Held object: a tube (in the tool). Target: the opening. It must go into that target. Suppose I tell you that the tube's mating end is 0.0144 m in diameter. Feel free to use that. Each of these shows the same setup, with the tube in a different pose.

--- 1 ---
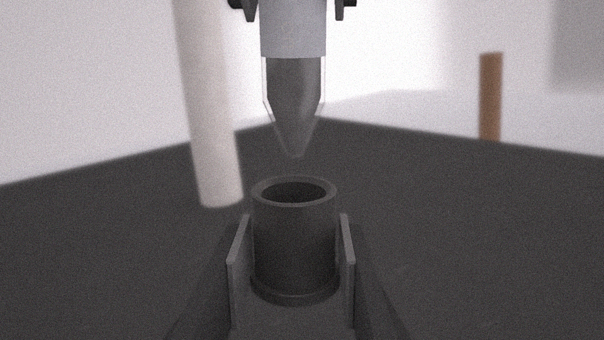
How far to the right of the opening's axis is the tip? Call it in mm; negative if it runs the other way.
0
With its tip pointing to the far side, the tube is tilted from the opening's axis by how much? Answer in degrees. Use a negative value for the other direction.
0
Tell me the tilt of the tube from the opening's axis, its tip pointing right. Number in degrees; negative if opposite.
0
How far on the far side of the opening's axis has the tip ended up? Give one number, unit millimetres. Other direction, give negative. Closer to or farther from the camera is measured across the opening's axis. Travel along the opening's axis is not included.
3
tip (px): (294, 155)
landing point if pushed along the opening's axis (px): (295, 183)

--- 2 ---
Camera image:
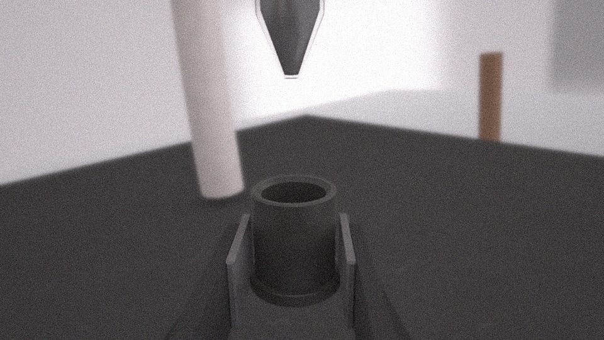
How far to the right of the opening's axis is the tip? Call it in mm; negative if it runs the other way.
0
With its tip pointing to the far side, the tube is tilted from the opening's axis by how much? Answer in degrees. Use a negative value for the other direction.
0
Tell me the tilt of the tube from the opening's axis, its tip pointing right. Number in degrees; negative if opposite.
0
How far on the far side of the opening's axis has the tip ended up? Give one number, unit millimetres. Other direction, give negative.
0
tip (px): (291, 78)
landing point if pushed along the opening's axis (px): (293, 188)

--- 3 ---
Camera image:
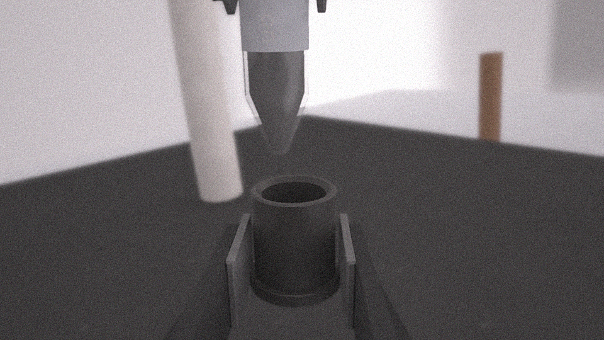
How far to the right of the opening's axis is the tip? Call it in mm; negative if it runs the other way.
-3
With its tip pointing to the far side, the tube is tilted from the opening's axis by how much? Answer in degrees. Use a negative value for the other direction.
1
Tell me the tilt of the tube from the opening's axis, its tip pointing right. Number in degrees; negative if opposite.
0
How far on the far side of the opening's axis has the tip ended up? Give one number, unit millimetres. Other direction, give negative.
2
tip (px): (279, 152)
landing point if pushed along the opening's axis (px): (280, 186)

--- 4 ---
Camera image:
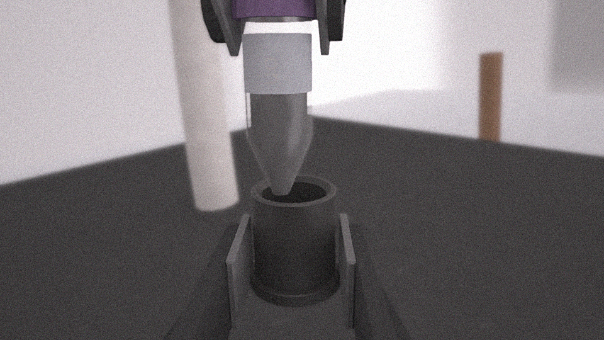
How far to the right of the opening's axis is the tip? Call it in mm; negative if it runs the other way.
-3
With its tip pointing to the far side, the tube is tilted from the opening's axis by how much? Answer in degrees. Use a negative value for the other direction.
-3
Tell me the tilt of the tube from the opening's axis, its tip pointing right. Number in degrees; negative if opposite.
0
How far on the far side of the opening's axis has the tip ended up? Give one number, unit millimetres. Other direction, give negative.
-3
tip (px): (281, 192)
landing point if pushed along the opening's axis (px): (281, 193)

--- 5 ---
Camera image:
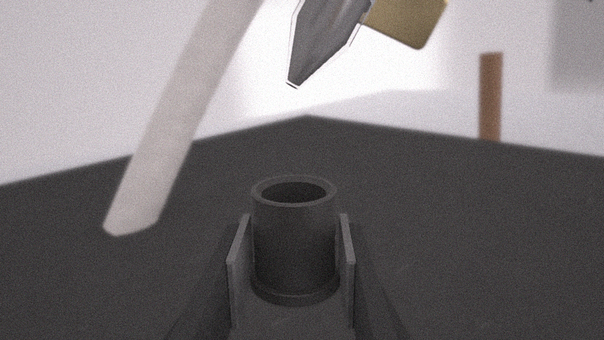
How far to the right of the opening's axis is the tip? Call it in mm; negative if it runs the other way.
0
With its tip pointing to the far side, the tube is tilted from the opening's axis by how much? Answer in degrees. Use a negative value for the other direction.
-17
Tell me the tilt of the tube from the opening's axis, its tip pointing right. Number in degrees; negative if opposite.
-30
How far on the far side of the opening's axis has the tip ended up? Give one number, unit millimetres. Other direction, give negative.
0
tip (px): (291, 86)
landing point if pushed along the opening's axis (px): (293, 188)

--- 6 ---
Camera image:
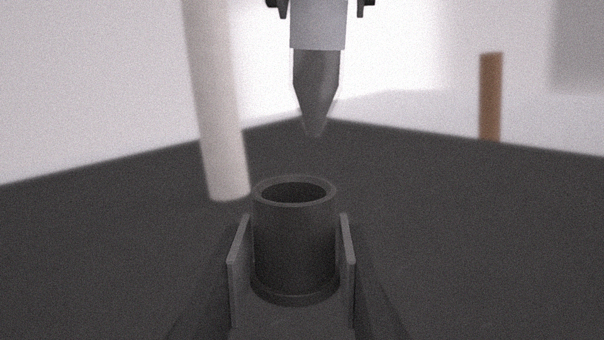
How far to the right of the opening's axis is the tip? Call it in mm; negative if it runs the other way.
5
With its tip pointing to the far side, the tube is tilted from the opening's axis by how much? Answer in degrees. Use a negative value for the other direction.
0
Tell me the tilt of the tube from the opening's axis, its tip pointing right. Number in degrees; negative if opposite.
-3
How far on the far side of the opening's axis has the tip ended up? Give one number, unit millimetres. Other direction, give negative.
19
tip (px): (313, 135)
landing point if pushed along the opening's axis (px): (313, 163)
